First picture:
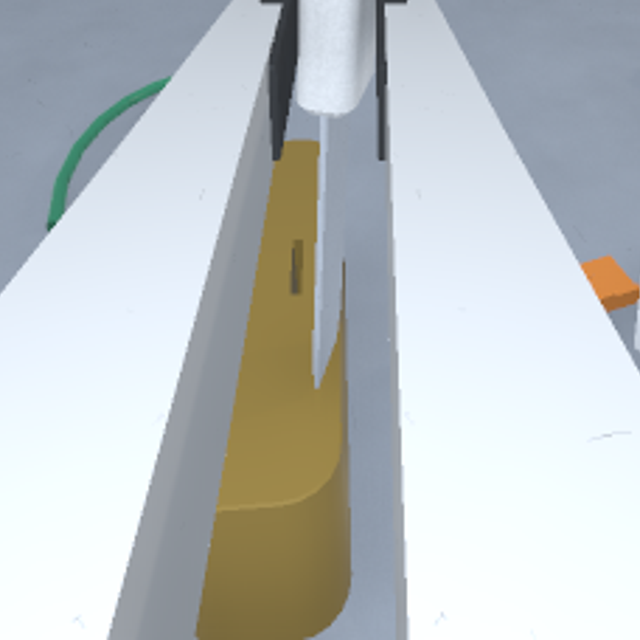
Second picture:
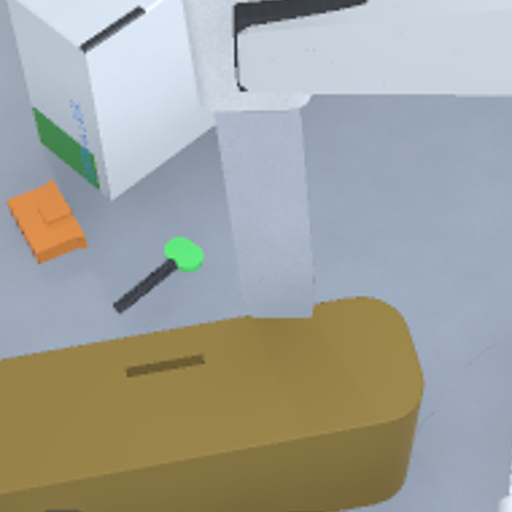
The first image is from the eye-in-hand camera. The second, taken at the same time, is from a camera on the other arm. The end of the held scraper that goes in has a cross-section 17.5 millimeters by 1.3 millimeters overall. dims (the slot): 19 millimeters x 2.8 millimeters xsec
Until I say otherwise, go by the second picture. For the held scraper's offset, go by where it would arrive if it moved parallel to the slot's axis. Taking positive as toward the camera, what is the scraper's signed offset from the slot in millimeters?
-11.7 mm
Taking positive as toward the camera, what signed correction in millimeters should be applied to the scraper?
+11.7 mm
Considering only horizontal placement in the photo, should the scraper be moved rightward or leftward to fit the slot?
It should be moved leftward.
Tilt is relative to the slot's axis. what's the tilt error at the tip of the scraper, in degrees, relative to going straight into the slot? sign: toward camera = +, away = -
+5°
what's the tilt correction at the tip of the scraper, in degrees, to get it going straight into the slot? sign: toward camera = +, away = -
-5°
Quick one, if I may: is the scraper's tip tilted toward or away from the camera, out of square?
Toward
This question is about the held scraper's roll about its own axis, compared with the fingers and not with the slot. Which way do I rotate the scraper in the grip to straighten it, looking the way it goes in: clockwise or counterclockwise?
counterclockwise
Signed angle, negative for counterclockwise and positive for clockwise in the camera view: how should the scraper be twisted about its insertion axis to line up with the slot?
-16°
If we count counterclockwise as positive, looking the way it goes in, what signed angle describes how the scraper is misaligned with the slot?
-16°
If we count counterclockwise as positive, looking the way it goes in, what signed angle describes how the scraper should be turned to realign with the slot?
16°
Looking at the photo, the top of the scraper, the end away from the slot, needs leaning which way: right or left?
right
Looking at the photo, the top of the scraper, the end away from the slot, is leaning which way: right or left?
left
